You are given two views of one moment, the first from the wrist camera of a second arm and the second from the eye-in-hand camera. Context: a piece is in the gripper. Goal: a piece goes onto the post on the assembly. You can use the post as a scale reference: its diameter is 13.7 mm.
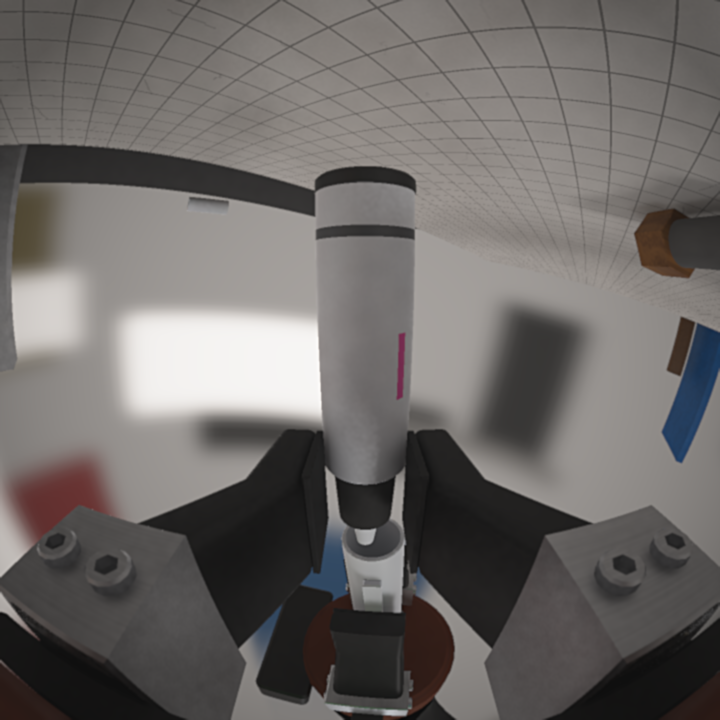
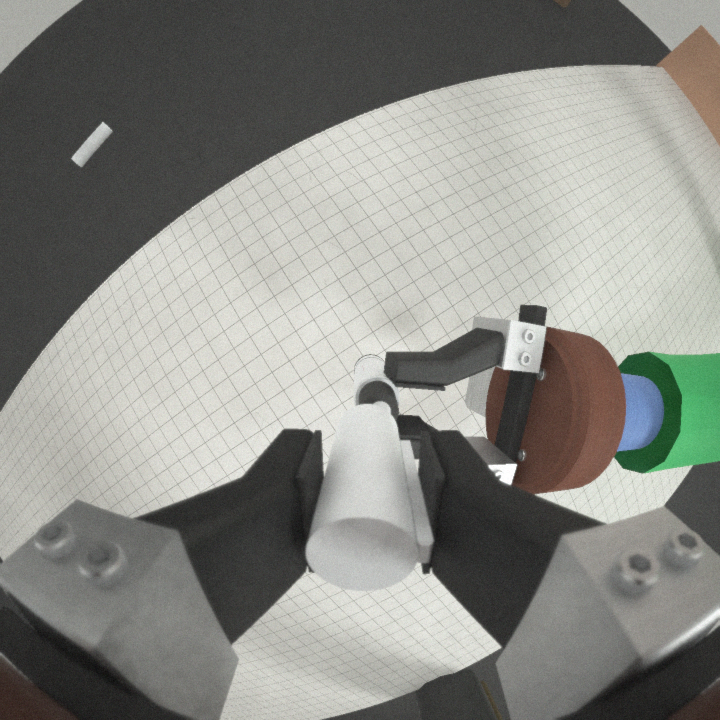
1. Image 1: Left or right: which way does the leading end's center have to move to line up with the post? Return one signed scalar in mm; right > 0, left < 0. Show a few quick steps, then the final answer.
Leading end at (372, 536), post at (365, 538)
Gap along the axis ≈ 3.8 mm
Pushed straight on, it lands at (373, 527)
Its miss has a component of 7.7 px right
Scale that way ≈ 3.84 px/mm
Offset = 7.7 / 3.84 = 2.0 mm
Answer: -2.0

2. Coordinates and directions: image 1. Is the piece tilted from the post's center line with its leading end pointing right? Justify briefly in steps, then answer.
Leading end at (372, 536)
30 mm back along its center line: (376, 588)
If it were straight, that would be at (371, 592)
The difference has a component of 4.6 px right
At about 3.01 px/mm, that's 4.6 / 3.01 = 1.5 mm
Its back end leans asin(1.5 / 30) = 3° that way, so its leading end points left
Answer: no

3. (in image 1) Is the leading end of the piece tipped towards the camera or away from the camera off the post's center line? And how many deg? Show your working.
Leading end at (372, 536)
30 mm back along its center line: (376, 588)
If it were straight, that would be at (371, 592)
The difference has a component of 3.2 px away from the camera
At about 2.34 px/mm, that's 3.2 / 2.34 = 1.4 mm
Its back end leans asin(1.4 / 30) = 3° that way, so its leading end points towards the camera
Answer: 3° towards

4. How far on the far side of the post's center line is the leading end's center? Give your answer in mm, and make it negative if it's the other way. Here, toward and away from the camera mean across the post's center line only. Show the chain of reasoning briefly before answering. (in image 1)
Image 1: leading end at (372, 536), post at (365, 538)
Image 2: leading end at (367, 432), post at (382, 422)
Let g be the gap along the axis, d the offset away from image 1's camera, and s the offset to the right in image 1
s ≈ 2.0 mm
In image 1 it looks -0.8 mm out along the axis: 0.66 g - 0.75 d + 0.01 s = -0.8
In image 2 it looks -4.8 mm across the axis (right is positive): -0.95 d - 0.32 s = -4.8
Solving: g = 3.7 mm, d = 4.4 mm
Answer: 4.4
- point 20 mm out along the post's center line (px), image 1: (365, 580)
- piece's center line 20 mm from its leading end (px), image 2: (365, 468)
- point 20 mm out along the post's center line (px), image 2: (389, 450)
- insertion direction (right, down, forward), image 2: [-0.03, -0.16, 0.99]
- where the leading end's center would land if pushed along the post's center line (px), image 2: (366, 427)

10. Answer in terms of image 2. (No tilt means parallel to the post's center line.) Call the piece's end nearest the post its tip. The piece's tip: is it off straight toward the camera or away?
Toward, by 2°.

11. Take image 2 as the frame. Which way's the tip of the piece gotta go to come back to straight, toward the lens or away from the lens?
Away
